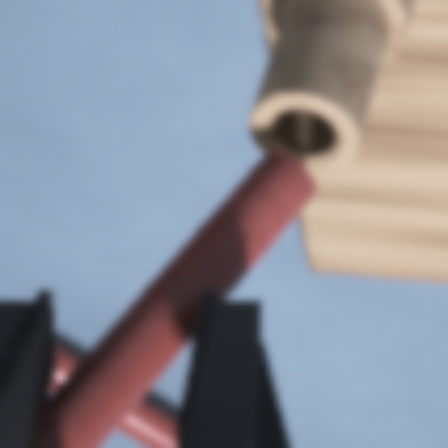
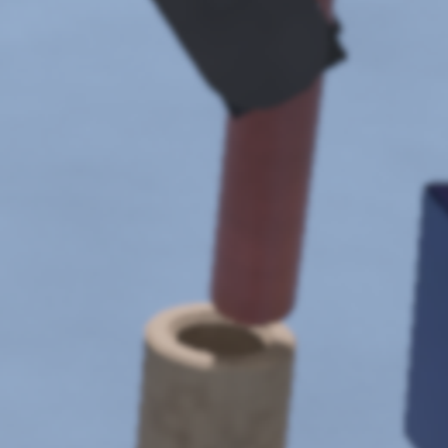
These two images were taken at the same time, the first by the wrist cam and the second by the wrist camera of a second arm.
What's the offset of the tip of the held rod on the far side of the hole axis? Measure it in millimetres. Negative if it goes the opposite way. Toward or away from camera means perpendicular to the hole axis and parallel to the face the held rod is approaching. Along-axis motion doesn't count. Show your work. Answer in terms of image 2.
Image 2: tip at (252, 296), hole at (220, 333)
Image 1: tip at (288, 175), hole at (302, 136)
Let g be the gap along the axis, d the offset away from image 2's camera, and s the offset to the right in image 2
s ≈ 2.3 mm
In image 2 it looks 3.3 mm out along the axis: 0.91 g + 0.42 d = 3.3
In image 1 it looks -0.2 mm across the axis (right is positive): 0.98 d + 0.2 s = -0.2
Solving: g = 3.9 mm, d = -0.7 mm
Final answer: -0.7
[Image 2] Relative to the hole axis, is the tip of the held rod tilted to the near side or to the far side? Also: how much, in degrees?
20° to the far side
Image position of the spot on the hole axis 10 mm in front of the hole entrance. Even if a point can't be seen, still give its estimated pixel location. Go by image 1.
(282, 203)
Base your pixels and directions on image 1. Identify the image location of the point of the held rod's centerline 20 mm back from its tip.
(183, 296)
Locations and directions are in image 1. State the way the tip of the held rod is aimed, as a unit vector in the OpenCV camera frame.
[0.54, -0.66, 0.52]
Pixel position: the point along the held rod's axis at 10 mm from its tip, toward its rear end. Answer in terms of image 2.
(262, 207)
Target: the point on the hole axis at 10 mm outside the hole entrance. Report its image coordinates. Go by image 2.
(231, 223)
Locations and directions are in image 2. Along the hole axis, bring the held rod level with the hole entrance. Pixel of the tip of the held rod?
(248, 339)
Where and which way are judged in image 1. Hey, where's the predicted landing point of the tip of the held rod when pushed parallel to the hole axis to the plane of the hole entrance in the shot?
(296, 150)
